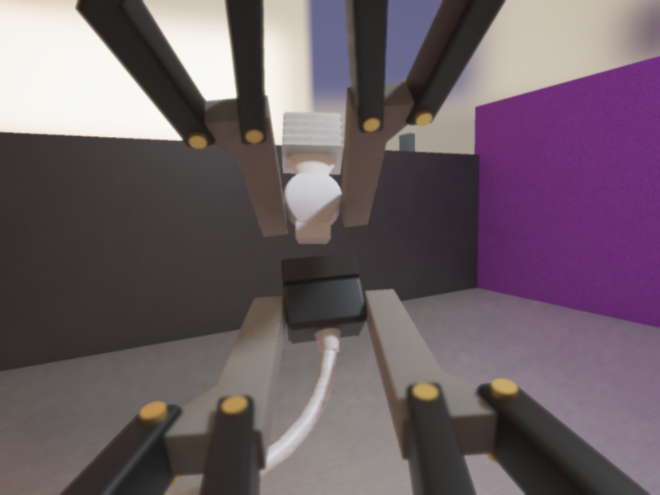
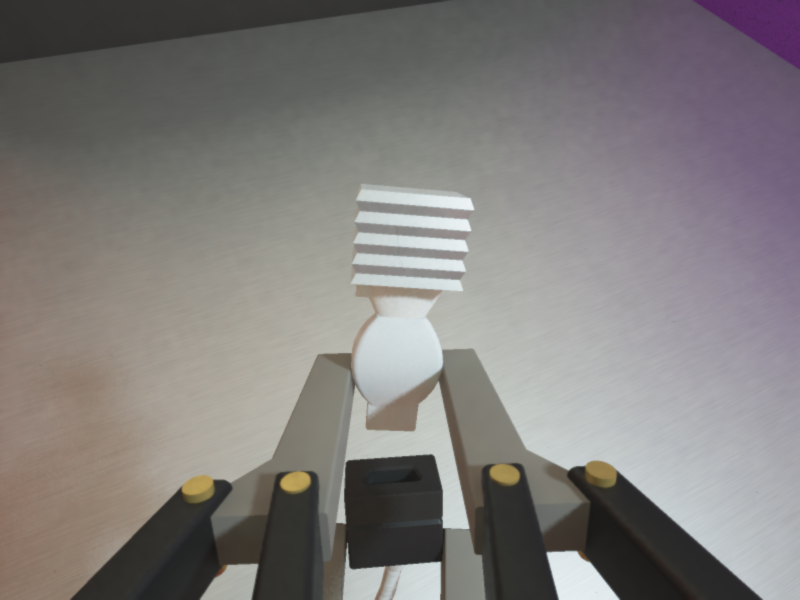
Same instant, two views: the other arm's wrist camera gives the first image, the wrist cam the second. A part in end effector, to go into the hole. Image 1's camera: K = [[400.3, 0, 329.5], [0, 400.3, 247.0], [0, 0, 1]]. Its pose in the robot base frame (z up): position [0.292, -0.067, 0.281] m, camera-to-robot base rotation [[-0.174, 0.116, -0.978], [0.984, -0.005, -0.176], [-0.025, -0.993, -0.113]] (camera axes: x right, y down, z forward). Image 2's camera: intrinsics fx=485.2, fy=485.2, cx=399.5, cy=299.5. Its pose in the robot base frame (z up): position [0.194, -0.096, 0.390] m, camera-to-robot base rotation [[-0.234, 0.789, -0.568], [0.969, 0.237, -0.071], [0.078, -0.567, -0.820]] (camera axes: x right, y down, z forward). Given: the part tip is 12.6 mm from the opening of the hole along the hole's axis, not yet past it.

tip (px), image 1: (313, 241)
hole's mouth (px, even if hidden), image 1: (317, 266)
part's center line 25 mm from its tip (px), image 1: (312, 188)
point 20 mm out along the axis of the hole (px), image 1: (310, 219)
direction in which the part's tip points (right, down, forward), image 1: [0.03, 0.85, -0.52]
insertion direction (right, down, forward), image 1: [0.15, 0.85, -0.51]
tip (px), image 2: (390, 426)
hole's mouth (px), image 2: (391, 474)
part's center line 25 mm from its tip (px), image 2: (398, 338)
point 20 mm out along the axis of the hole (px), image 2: (389, 407)
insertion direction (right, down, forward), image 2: [0.03, 0.95, 0.31]
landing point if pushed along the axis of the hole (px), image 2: (391, 467)
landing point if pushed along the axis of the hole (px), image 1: (317, 270)
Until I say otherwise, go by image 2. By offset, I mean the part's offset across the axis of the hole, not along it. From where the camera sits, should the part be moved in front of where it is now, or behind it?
in front
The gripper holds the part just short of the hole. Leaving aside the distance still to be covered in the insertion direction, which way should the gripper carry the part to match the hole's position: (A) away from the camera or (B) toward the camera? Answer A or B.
B
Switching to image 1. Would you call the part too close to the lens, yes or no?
No
